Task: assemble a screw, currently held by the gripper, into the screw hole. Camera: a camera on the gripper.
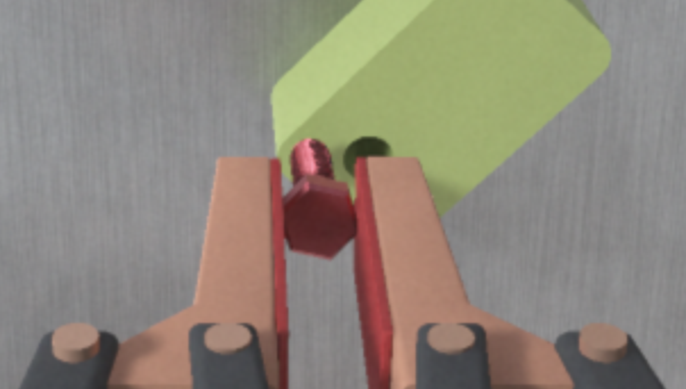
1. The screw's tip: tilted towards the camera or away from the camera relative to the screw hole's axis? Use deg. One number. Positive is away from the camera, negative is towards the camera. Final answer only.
10
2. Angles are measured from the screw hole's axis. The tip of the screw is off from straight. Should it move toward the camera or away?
toward
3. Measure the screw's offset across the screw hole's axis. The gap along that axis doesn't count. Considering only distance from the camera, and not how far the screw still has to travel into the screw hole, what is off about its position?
It is too close to the camera
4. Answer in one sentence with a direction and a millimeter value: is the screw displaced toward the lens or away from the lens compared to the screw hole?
It is displaced 3.9 mm toward the lens.
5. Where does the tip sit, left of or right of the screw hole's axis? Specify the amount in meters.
0.0082 m left
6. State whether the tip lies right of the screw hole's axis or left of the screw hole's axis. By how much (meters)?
0.0082 m left
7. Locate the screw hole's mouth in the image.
[368, 158]
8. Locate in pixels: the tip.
[310, 157]
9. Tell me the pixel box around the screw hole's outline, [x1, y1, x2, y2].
[343, 136, 393, 181]
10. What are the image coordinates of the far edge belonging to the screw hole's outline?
[372, 181]
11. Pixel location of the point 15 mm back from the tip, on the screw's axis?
[315, 192]
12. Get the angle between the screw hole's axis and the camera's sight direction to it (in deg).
29
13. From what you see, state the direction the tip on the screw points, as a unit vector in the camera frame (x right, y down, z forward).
[0.00, -0.22, 0.98]
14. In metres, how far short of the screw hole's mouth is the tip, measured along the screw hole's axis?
0.0038 m
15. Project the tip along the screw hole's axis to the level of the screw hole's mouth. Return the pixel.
[308, 144]
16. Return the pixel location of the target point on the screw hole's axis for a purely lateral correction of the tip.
[371, 171]
